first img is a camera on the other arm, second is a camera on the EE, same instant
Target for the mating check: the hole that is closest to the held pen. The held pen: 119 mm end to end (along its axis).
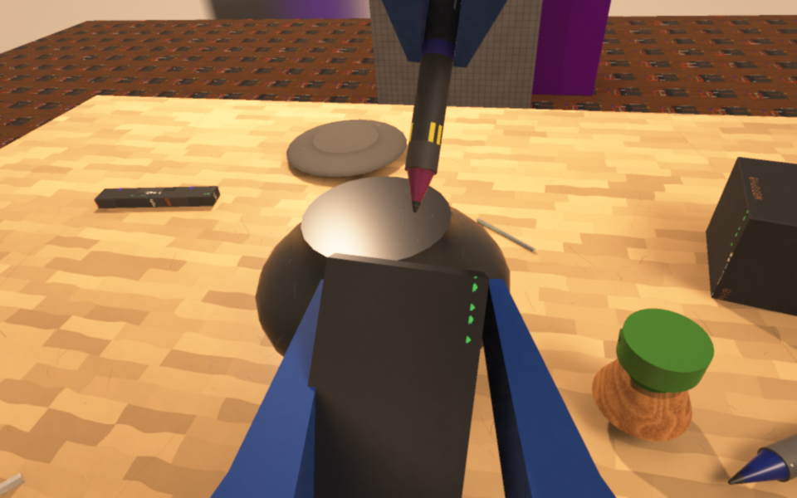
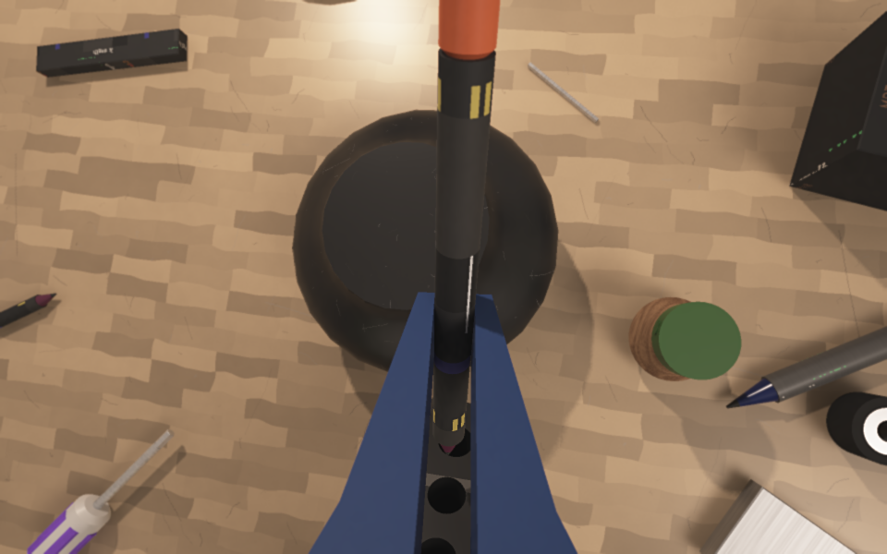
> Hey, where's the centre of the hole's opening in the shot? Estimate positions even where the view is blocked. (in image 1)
[407, 267]

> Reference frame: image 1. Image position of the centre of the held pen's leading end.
[414, 212]

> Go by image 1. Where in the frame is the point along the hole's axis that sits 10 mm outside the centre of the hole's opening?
[412, 226]

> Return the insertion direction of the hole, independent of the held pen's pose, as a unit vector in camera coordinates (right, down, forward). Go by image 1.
[-0.14, 0.99, -0.07]

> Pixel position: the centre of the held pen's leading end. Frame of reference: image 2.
[447, 453]

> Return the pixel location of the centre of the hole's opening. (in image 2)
[446, 495]

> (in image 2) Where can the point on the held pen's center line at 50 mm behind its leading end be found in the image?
[453, 328]

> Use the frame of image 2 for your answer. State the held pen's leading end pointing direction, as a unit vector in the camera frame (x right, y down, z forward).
[-0.02, 0.76, 0.65]

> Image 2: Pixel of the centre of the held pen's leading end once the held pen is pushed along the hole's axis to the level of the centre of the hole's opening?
[446, 480]

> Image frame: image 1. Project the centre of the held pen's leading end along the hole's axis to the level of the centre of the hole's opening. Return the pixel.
[407, 268]

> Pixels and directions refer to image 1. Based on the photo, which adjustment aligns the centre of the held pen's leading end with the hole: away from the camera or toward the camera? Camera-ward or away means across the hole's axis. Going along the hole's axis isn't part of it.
Toward

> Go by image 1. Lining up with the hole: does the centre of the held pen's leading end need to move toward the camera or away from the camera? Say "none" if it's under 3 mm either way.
Toward

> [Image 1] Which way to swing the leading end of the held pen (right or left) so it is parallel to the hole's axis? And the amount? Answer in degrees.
Right, 0.4°

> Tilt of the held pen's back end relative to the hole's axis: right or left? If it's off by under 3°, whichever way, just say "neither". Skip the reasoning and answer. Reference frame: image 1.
neither

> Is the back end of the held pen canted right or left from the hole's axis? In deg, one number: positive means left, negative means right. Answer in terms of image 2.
-0.4

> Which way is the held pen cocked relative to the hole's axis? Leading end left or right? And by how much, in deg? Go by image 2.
Left, 0.4°
